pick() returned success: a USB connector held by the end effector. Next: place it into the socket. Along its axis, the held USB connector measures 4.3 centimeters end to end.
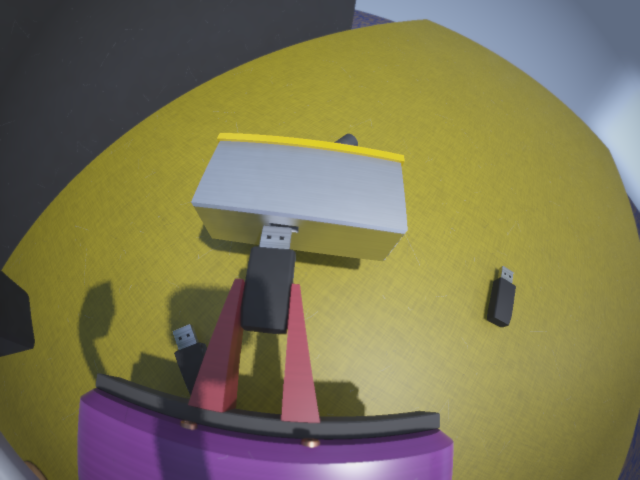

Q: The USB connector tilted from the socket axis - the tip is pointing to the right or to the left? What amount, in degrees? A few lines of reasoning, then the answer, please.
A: Tip at (277, 229)
30 mm back along its center line: (268, 295)
If it were straight, that would be at (264, 297)
The difference has a component of 3.7 px to the right
At about 2.64 px/mm, that's 3.7 / 2.64 = 1.4 mm
Its back end leans asin(1.4 / 30) = 3° that way, so its tip points to the left
Answer: left, 3°
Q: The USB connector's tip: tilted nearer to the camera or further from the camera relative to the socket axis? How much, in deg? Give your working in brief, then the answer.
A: If it were straight, the USB connector would be seen about 62° from end-on
It's seen about 56° from end-on
Its back end leans 62 - 56 = 6° nearer to the camera, so its tip points further from the camera
Answer: further, 6°
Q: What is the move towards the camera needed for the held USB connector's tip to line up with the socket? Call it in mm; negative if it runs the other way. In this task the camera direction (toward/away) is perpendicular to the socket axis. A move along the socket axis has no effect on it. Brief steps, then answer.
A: Tip at (277, 229), socket at (283, 227)
Gap along the axis ≈ 0.7 mm
Pushed straight in, it lands at (277, 228)
Its miss has a component of 1.5 px further from the camera
Scale that way ≈ 1.13 px/mm
Offset = 1.5 / 1.13 = 1.3 mm
Answer: 1.3
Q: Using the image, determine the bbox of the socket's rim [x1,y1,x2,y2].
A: [268, 222, 298, 232]
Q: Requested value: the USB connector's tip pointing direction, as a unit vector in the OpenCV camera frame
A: [0.04, -0.84, 0.54]
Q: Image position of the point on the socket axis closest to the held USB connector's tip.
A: (283, 229)
